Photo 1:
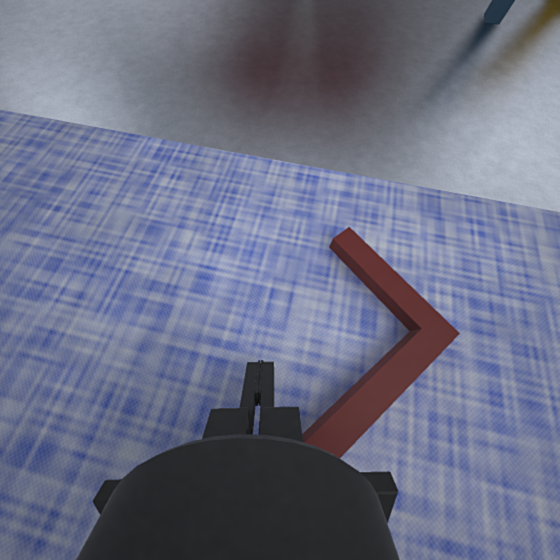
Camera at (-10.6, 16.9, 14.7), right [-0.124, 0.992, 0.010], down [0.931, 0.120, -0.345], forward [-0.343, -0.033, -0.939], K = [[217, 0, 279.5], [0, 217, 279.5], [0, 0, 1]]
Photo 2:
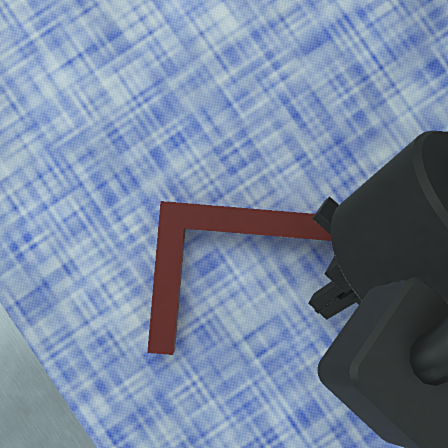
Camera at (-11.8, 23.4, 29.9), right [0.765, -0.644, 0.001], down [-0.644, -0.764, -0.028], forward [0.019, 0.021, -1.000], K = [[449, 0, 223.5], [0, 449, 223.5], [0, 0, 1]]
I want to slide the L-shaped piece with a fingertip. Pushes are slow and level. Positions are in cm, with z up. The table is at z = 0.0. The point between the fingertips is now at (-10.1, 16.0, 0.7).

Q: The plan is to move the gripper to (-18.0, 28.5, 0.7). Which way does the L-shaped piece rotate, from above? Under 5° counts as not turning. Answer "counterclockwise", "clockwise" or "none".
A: clockwise
